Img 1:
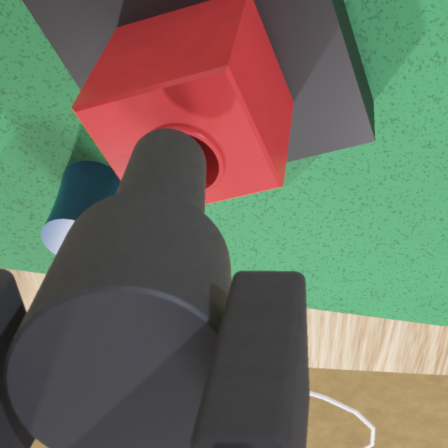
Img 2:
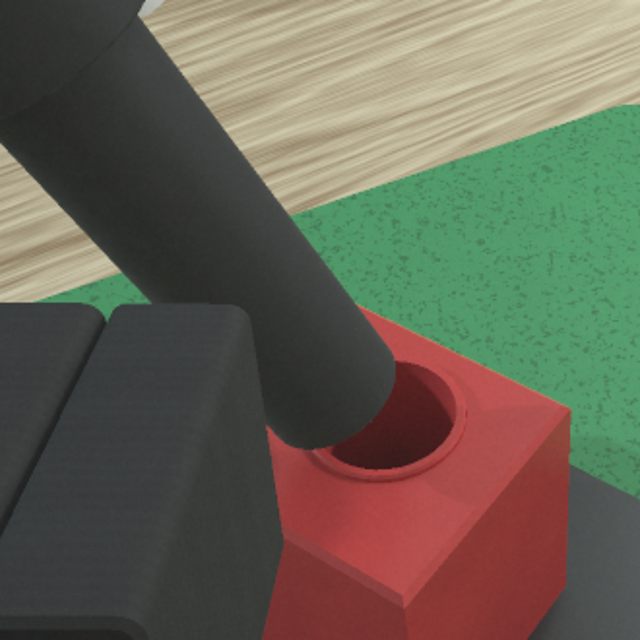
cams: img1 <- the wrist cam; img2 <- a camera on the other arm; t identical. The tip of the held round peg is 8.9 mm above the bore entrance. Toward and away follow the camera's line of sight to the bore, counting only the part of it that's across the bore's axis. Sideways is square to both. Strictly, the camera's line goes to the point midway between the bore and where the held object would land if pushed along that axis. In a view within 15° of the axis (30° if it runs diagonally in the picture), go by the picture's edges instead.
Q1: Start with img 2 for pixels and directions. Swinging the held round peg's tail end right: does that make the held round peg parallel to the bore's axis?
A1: Yes
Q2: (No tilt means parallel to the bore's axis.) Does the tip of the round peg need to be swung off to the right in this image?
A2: No.
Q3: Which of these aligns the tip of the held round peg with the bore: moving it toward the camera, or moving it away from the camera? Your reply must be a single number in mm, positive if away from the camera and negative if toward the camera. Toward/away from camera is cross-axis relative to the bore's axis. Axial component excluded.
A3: 4
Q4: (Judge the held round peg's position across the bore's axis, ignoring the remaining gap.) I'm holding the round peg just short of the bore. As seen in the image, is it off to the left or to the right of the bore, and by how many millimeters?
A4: To the left, 6 mm
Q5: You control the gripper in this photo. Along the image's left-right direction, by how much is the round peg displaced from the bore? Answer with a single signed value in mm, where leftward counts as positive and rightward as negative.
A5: +6 mm
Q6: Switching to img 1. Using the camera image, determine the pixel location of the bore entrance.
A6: (182,163)
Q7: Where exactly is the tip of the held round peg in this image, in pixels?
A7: (169,161)
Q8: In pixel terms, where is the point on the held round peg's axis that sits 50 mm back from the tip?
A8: (155,234)
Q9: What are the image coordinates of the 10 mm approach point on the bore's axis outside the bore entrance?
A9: (175,185)
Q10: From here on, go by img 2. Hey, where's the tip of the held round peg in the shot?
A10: (339,398)
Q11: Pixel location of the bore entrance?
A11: (385,413)
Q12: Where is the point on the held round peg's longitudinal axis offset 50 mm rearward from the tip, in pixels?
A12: (121,139)
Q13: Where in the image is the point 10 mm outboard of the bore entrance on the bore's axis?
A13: (378,366)
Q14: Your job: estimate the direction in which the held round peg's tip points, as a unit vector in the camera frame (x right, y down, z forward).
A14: [0.35, 0.62, 0.71]
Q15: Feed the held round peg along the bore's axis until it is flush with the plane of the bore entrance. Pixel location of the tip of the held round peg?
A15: (346,439)
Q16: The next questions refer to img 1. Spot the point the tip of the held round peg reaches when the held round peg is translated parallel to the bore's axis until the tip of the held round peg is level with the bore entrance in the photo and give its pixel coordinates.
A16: (175,142)
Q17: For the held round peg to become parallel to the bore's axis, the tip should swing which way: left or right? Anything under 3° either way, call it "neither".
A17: neither
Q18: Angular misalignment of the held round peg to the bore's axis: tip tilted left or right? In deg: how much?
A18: Left, 2°
